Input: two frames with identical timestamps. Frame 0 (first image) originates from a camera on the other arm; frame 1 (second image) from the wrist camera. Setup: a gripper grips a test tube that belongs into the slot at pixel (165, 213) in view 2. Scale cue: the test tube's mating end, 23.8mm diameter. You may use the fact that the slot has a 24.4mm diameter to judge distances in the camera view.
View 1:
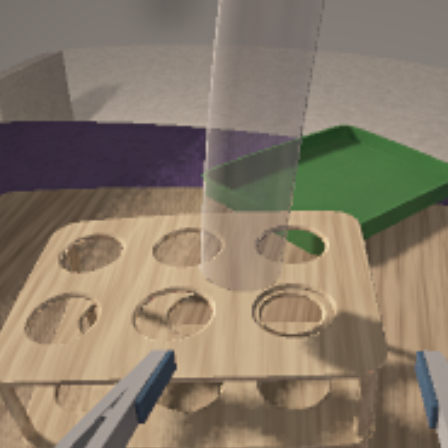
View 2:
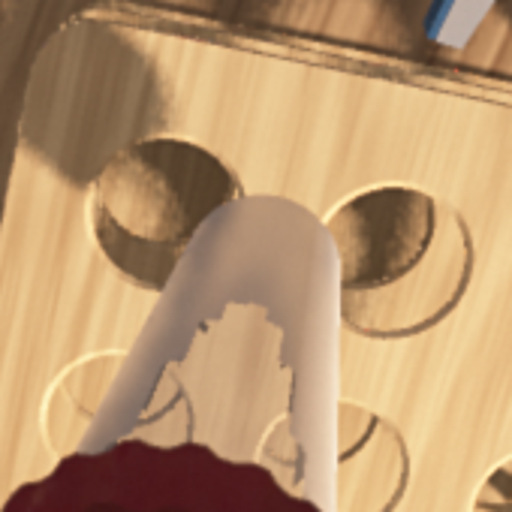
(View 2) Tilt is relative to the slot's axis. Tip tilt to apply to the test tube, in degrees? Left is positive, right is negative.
+7.4°
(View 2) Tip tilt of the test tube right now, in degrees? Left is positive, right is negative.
-7.4°
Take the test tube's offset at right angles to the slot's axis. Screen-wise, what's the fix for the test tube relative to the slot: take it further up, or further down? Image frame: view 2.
Take it further up on the screen.
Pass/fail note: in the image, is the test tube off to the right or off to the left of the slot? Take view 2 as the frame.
Off to the right
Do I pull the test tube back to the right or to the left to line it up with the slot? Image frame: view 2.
left
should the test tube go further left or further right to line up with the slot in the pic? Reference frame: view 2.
further left
